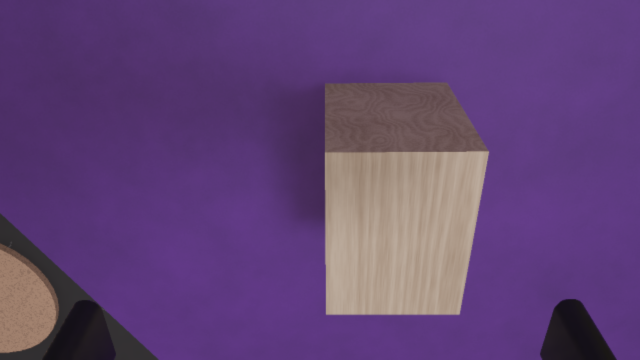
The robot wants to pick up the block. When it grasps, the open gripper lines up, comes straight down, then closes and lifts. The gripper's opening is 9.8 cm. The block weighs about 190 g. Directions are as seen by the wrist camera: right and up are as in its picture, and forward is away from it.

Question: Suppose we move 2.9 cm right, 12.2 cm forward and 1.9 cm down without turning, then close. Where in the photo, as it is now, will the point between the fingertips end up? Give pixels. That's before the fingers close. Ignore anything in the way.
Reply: [385, 291]

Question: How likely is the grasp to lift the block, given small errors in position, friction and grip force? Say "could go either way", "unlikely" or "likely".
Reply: likely
